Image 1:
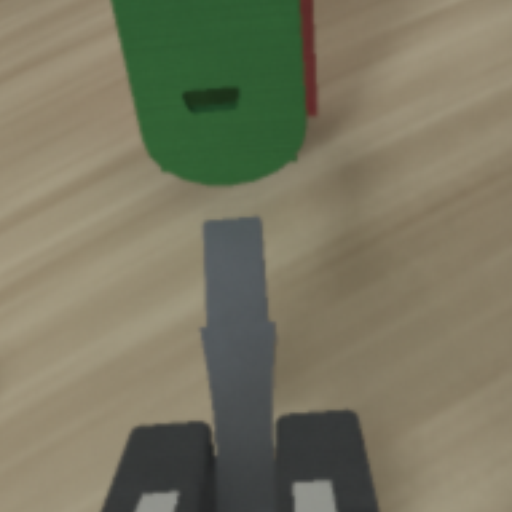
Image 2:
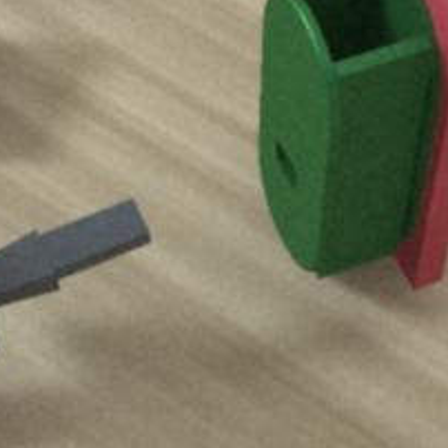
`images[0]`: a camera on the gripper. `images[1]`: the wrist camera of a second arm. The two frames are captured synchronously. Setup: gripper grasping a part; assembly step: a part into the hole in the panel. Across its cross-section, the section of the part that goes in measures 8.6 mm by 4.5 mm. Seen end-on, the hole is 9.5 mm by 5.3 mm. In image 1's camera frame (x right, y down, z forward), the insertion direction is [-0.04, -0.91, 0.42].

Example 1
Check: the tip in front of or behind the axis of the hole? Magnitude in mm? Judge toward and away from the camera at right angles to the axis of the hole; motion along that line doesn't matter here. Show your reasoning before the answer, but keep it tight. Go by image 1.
Image 1: tip at (233, 226), hole at (212, 100)
Image 2: tip at (142, 221), hole at (286, 166)
Let g be the gap along the axis, d the offset away from image 1's camera, and s the offset to the right in image 1
s ≈ 2.4 mm
In image 1 it looks 18.6 mm out along the axis: 0.69 g + 0.73 d - 0.01 s = 18.6
In image 2 it looks 26.5 mm out along the axis: 0.96 g + 0.24 d - 0.16 s = 26.5
Solving: g = 28.3 mm, d = -1.3 mm
Answer: 1.3 mm in front
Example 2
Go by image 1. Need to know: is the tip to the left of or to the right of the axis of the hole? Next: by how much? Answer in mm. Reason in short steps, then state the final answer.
Tip at (233, 226), hole at (212, 100)
Gap along the axis ≈ 28.5 mm
Pushed straight in, it lands at (227, 94)
Its miss has a component of 15.1 px to the right
Scale that way ≈ 6.18 px/mm
Offset = 15.1 / 6.18 = 2.4 mm
Answer: 2.4 mm right
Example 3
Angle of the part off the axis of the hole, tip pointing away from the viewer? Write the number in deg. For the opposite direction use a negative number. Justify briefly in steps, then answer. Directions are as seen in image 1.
Tip at (233, 226)
30 mm back along its center line: (243, 412)
If it were straight, that would be at (241, 401)
The difference has a component of 12.0 px away from the viewer
At about 3.84 px/mm, that's 12.0 / 3.84 = 3.1 mm
Its back end leans asin(3.1 / 30) = 6° that way, so its tip points toward the viewer
Answer: -6
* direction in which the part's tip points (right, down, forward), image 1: [-0.05, -0.94, 0.32]
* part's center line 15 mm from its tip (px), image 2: (63, 253)
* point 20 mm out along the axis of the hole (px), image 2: (182, 200)
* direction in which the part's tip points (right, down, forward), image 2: [0.92, -0.38, 0.06]
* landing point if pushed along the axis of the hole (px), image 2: (292, 172)
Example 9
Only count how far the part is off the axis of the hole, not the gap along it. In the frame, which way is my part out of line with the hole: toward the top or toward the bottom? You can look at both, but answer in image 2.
bottom
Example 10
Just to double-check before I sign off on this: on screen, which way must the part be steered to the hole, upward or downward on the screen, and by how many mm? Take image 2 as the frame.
Upward, 1.4 mm
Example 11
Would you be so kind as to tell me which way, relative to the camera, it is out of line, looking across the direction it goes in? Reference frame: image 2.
Toward the camera
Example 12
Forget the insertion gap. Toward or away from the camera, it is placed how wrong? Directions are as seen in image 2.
Too much toward the camera
